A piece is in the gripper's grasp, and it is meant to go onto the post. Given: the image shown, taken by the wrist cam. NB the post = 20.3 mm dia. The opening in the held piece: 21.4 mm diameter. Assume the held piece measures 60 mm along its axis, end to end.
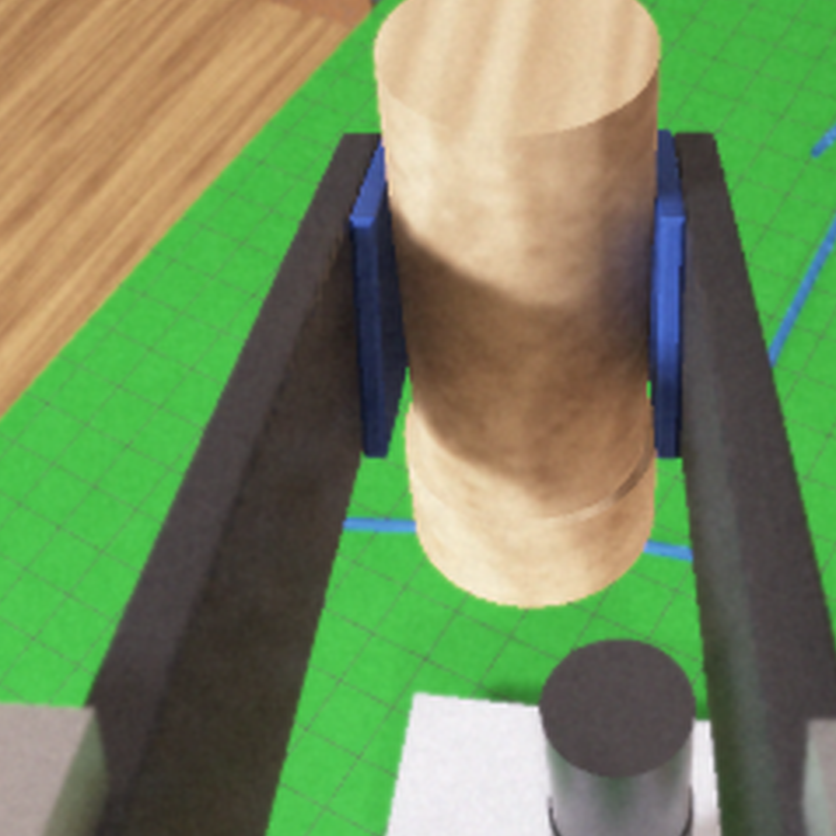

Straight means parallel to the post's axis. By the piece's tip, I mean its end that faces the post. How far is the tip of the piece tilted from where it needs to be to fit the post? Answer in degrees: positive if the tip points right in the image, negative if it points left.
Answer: -2°

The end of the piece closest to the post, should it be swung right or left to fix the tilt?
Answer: It should be swung right.

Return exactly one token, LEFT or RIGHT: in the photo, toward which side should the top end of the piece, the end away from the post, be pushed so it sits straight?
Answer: LEFT

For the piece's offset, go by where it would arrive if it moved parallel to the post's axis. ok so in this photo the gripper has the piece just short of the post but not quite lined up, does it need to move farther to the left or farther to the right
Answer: farther to the right

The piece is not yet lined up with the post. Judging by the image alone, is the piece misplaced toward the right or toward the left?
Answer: Toward the left

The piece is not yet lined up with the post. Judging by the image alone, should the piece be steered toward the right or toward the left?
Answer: Toward the right

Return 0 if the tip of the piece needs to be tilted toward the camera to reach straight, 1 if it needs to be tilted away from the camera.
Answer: 1

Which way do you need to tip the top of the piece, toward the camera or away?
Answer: toward
